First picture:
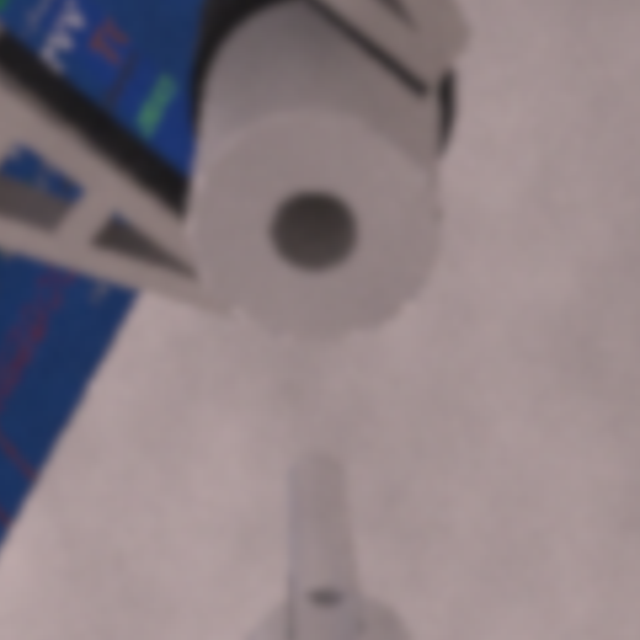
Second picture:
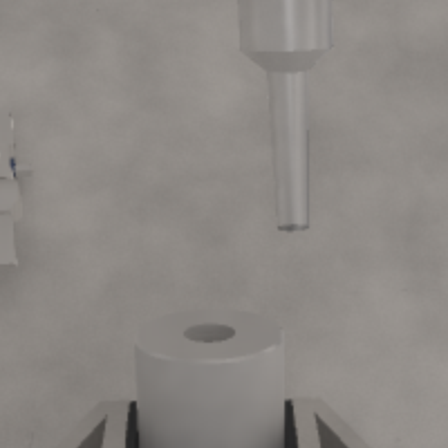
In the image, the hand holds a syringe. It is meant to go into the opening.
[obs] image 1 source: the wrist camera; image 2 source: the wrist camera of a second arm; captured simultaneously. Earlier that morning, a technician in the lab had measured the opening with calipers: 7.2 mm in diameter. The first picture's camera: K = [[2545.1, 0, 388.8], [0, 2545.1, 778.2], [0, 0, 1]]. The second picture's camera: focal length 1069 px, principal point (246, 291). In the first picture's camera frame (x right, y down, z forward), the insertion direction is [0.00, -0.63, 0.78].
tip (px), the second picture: (292, 227)
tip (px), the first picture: (316, 476)
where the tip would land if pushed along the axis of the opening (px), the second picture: (292, 307)
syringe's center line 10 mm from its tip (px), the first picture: (321, 545)
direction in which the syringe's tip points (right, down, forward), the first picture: [-0.06, -0.63, 0.77]
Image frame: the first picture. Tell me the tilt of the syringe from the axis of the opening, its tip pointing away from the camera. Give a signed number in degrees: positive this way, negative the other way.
0
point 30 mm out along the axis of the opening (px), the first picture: (302, 426)
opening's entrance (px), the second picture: (209, 332)
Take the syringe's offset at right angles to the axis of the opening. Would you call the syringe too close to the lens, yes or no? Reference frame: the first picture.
No
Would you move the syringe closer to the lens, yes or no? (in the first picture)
Yes
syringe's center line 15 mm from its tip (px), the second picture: (289, 121)
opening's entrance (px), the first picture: (314, 231)
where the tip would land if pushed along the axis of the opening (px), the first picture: (320, 399)
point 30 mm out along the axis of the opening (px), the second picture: (204, 113)
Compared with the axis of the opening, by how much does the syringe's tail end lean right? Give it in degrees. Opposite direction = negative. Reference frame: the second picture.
-2
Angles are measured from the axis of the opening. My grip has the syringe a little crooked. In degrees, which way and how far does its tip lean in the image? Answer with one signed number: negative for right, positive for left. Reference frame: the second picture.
-2°
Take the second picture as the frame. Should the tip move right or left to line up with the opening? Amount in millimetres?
11.7 mm left
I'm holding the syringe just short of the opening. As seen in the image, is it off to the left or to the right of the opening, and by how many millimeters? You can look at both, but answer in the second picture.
To the right, 11.7 mm
